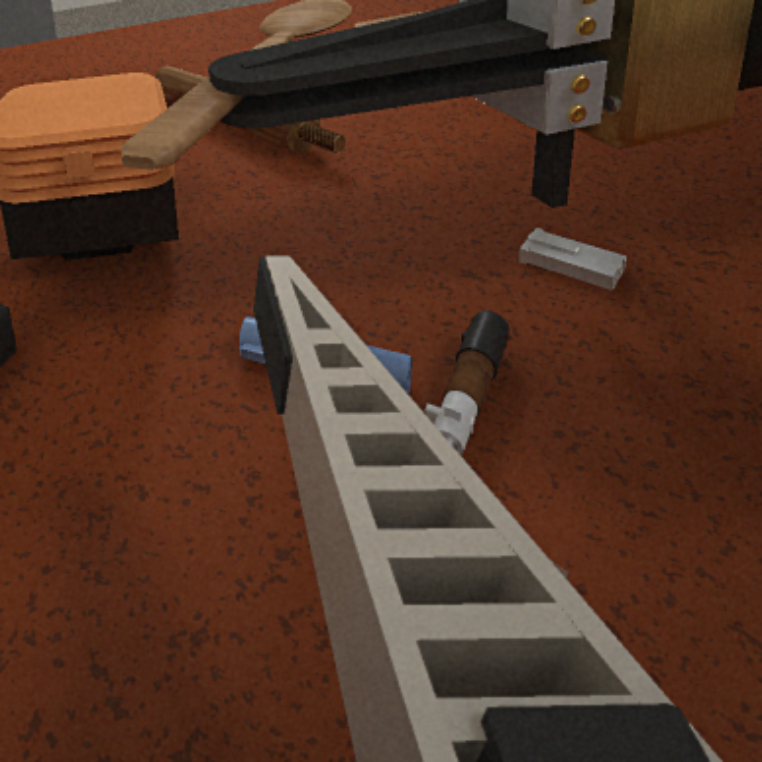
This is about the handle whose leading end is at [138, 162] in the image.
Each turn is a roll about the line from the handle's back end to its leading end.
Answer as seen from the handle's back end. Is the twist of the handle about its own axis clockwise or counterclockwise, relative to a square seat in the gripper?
clockwise
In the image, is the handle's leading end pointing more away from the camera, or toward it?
toward
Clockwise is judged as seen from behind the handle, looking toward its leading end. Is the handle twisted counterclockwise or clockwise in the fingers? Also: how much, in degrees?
clockwise, 4°
